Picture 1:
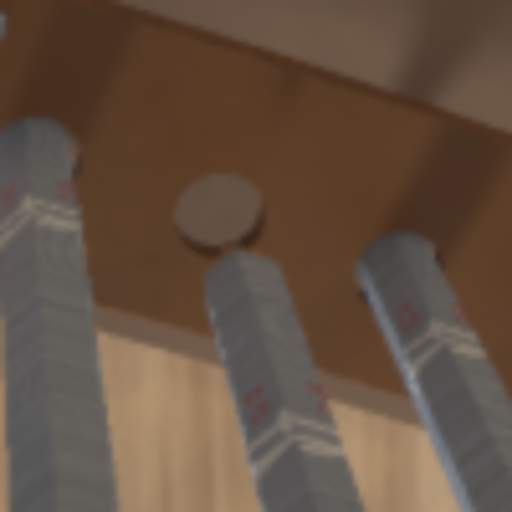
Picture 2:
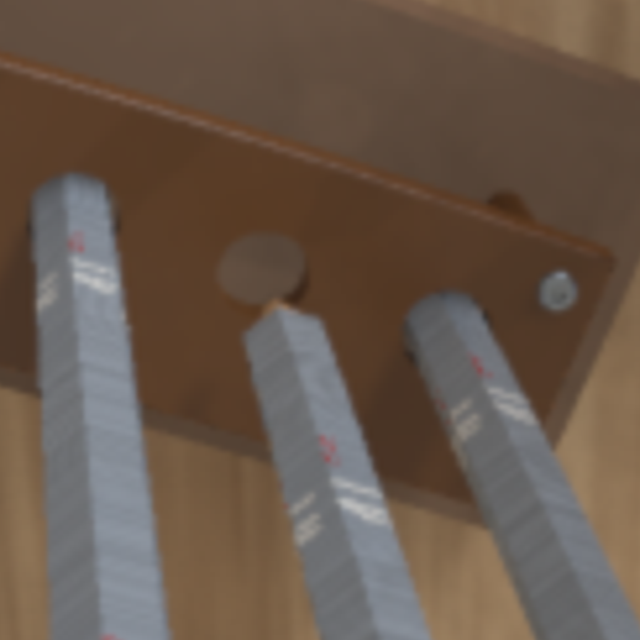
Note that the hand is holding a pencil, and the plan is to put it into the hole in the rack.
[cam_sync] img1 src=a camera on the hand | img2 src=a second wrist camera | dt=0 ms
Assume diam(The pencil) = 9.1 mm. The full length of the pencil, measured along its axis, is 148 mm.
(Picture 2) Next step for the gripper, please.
It's lined up and straight, so push it straight in.
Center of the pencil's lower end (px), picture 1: [229, 243]
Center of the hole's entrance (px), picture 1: [220, 217]
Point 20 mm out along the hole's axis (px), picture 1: [241, 282]
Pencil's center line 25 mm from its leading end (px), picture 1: [257, 333]
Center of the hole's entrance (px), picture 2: [263, 276]
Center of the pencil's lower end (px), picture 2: [271, 301]
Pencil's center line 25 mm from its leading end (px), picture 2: [299, 393]
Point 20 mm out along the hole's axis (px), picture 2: [285, 344]
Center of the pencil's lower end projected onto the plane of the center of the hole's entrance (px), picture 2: [263, 274]
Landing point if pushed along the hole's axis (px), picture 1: [221, 218]

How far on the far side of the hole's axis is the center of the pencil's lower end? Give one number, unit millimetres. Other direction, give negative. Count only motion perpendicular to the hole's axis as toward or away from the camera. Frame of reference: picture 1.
+0.2

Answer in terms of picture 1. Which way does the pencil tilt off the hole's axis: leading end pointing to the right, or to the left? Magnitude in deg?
0°
